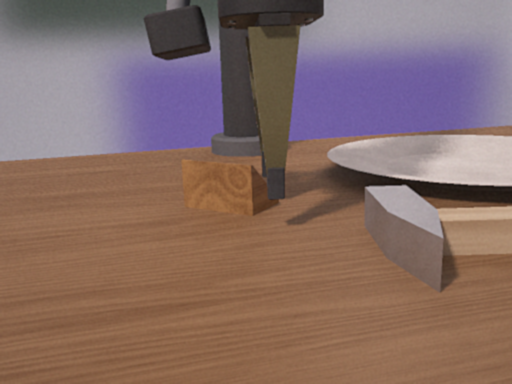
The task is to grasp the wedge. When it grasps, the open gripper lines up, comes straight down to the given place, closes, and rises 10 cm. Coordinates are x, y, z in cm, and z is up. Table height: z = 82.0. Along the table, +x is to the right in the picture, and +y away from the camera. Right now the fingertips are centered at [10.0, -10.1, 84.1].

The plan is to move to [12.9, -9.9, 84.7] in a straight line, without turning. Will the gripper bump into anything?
No
